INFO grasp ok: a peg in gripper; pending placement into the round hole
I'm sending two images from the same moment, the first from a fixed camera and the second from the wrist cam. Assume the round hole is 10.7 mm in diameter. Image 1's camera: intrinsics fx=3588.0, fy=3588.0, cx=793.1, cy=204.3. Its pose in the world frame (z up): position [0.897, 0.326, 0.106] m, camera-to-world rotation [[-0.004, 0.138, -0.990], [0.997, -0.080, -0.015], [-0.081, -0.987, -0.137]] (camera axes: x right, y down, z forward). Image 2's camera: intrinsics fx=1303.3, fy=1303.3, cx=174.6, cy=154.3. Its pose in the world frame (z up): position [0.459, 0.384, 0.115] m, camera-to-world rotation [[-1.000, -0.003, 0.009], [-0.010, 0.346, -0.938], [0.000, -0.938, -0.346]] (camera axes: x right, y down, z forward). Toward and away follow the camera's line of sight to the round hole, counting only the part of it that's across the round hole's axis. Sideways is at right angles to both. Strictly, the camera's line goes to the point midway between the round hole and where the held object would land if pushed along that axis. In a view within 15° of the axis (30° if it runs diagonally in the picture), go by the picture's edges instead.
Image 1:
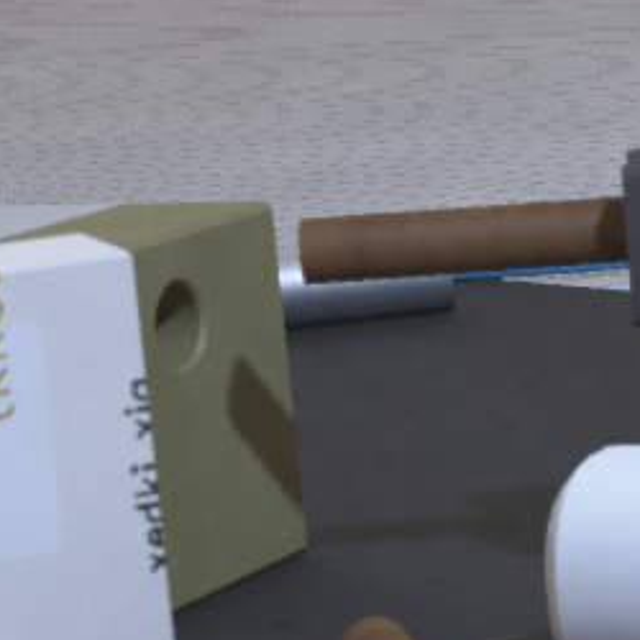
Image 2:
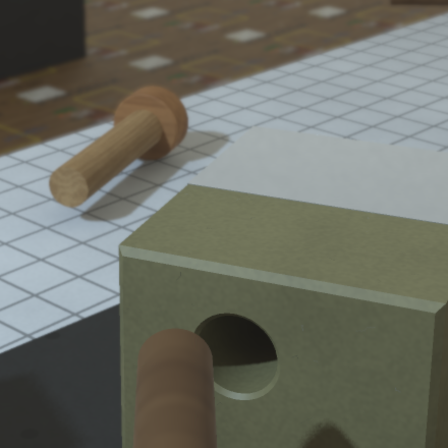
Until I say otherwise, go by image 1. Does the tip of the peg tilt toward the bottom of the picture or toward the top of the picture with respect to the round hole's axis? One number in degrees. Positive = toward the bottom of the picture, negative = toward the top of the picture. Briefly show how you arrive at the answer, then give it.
Tip at (303, 251)
30 mm back along its center line: (546, 234)
If it were straight, that would be at (519, 248)
The difference has a component of 14.2 px toward the top of the picture
At about 8.22 px/mm, that's 14.2 / 8.22 = 1.7 mm
Its back end leans asin(1.7 / 30) = 3° that way, so its tip points toward the bottom of the picture
=> 3

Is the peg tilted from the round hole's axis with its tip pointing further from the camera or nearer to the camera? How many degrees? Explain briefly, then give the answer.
If it were straight, the peg would be seen about 59° from end-on
It's seen about 82° from end-on
Its back end leans 82 - 59 = 23° further from the camera, so its tip points nearer to the camera
=> 23° nearer

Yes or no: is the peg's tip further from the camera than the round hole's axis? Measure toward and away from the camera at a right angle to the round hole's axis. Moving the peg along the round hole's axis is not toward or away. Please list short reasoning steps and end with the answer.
Image 1: tip at (303, 251), round hole at (180, 325)
Image 2: tip at (175, 361), round hole at (234, 357)
Let g be the gap along the axis, d the offset away from image 1's camera, and s the offset downward in image 1
s ≈ -9.0 mm
In image 1 it looks 15.0 mm out along the axis: 0.84 g + 0.55 d + 0.01 s = 15.0
In image 2 it looks -4.8 mm across the axis (right is positive): 0.93 d + 0.38 s = -4.8
Solving: g = 18.9 mm, d = -1.5 mm
=> no
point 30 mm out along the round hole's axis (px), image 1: (389, 323)
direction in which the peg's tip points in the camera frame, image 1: [-1.00, 0.07, 0.00]
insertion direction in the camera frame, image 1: [-0.92, 0.02, 0.40]
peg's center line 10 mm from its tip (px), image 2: (175, 411)
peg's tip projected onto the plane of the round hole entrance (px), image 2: (236, 290)
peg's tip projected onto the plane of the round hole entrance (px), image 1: (173, 254)

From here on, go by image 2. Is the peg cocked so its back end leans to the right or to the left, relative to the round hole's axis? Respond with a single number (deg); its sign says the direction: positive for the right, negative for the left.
20

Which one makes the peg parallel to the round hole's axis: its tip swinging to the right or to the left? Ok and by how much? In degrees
20° right
